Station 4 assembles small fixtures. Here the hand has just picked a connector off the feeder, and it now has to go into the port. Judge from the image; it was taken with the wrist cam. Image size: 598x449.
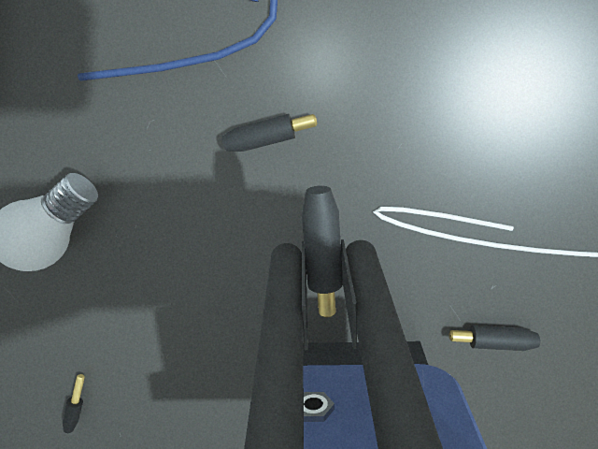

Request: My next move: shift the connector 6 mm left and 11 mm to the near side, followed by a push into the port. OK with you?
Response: Not yet. Swing the connector's tail end 6° to the far side, pivoting on its tip. Then make that move, and guide it straight in.
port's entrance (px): (313, 403)
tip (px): (327, 313)
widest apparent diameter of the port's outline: 19 px
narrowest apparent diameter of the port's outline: 13 px
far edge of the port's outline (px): (313, 397)
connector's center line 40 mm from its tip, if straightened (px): (322, 192)
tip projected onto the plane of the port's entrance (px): (330, 381)
